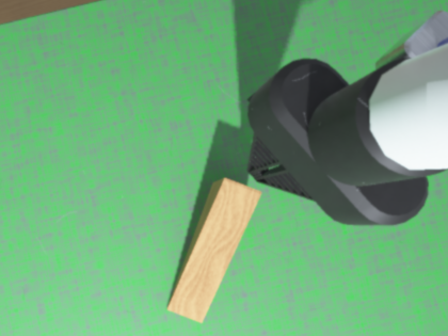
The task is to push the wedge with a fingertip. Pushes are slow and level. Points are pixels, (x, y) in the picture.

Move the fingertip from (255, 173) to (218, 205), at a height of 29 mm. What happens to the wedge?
It slides, and turns counterclockwise by about 10° (seen from above).
